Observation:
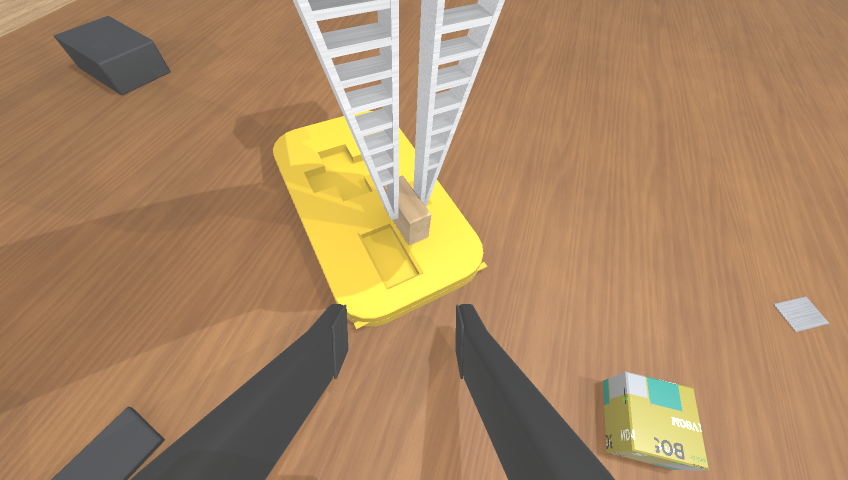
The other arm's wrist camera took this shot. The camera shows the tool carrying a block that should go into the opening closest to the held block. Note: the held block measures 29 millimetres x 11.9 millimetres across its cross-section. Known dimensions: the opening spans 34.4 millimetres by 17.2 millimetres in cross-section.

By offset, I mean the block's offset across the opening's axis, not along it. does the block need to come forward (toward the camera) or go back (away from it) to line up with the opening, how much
forward, 18.7 mm

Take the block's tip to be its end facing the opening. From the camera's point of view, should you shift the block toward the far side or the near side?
The near side

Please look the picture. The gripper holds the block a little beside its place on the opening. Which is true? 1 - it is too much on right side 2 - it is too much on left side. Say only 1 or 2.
1

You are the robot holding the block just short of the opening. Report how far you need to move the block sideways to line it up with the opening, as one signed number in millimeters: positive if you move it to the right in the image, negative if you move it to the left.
-8.8 mm

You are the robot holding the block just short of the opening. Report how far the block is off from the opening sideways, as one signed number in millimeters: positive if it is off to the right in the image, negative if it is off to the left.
+8.8 mm

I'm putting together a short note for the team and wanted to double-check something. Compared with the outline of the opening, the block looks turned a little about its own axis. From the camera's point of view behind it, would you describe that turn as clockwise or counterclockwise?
Counterclockwise

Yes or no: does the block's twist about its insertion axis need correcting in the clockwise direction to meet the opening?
Yes

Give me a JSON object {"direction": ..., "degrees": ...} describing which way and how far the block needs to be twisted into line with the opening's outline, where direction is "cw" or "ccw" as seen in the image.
{"direction": "cw", "degrees": 2}

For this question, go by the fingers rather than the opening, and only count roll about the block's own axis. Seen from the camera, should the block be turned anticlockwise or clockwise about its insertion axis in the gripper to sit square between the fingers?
Clockwise
